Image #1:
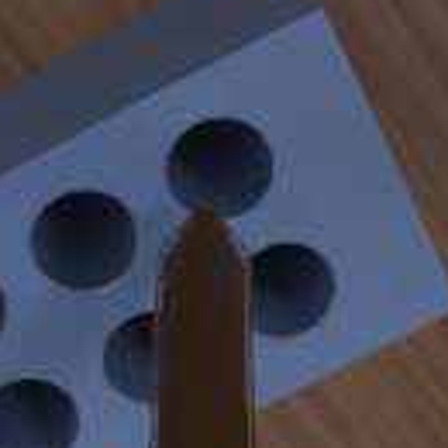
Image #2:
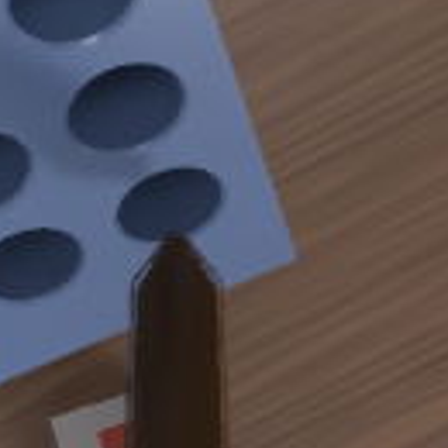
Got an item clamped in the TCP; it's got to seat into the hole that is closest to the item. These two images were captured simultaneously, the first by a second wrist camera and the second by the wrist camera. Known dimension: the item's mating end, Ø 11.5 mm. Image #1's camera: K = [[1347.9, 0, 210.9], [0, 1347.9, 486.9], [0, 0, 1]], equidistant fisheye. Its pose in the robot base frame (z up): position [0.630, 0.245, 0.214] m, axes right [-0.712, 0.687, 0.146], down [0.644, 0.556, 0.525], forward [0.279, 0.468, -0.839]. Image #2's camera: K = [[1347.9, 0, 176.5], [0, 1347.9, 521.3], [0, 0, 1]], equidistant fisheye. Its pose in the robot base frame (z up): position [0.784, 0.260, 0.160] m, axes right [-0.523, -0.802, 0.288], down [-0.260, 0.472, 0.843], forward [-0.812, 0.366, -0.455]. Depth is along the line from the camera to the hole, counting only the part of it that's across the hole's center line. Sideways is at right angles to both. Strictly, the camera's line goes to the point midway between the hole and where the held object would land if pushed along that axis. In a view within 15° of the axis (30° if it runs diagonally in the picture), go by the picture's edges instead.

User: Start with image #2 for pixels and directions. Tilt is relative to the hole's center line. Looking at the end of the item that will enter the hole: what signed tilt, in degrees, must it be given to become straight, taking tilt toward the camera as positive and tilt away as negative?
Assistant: 15.4°
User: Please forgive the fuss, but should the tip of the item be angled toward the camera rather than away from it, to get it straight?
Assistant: Yes
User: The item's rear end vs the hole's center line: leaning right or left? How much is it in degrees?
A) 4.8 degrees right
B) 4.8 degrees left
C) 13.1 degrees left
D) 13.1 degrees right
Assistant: C
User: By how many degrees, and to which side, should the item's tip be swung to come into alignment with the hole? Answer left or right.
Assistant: 13.1 degrees, left
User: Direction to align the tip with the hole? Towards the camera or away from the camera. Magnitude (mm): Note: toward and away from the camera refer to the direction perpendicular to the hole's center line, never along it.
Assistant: 4 mm away
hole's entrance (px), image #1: (220, 171)
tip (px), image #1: (204, 211)
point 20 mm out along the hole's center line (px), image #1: (245, 223)
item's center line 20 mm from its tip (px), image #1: (203, 318)
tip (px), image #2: (176, 239)
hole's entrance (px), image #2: (171, 208)
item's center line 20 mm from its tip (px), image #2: (176, 345)
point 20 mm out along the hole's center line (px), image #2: (216, 322)
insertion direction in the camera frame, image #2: [-0.29, -0.84, 0.46]
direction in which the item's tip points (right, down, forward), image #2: [0.00, -0.77, 0.64]
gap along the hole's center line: 9 mm
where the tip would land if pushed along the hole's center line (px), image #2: (157, 192)
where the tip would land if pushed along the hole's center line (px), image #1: (194, 189)
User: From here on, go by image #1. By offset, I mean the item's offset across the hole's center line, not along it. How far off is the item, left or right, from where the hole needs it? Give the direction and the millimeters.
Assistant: 4 mm left
